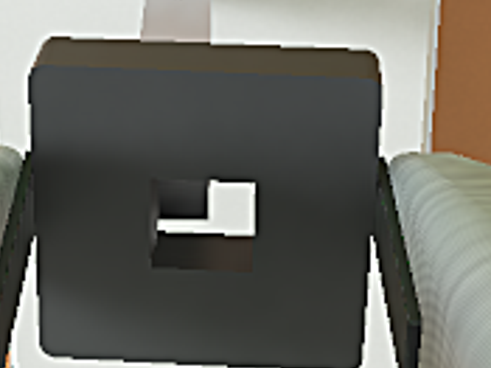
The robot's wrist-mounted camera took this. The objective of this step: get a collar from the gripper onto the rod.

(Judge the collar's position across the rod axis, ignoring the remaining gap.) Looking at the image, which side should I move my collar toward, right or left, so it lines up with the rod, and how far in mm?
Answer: Left, 2.9 mm
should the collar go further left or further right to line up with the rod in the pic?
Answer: further left
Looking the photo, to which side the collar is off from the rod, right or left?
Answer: Right
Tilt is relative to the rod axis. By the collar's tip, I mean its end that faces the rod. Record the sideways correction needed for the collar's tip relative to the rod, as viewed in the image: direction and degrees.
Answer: Left, 3°
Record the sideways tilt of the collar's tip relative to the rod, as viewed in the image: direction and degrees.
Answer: Right, 3°
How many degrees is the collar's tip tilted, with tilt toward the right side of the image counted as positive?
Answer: 3°
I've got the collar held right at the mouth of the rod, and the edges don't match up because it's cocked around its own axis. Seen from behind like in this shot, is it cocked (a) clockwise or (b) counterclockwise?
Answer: a
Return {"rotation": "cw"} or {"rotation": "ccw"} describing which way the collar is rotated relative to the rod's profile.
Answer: {"rotation": "cw"}
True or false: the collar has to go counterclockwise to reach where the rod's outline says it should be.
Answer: True.
